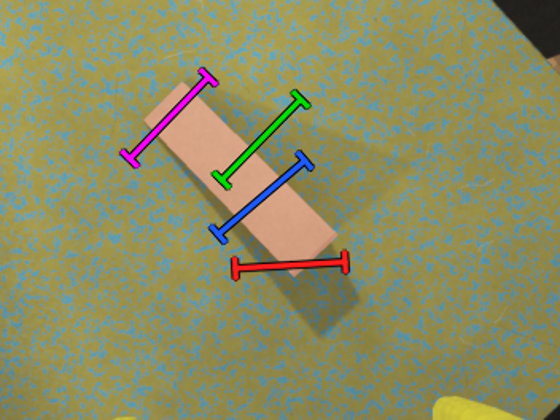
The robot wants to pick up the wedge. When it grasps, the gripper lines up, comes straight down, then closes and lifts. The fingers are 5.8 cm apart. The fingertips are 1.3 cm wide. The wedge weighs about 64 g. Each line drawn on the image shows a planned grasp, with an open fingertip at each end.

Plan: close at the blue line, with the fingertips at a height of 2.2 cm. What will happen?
It's held firmly, and lifts cleanly.
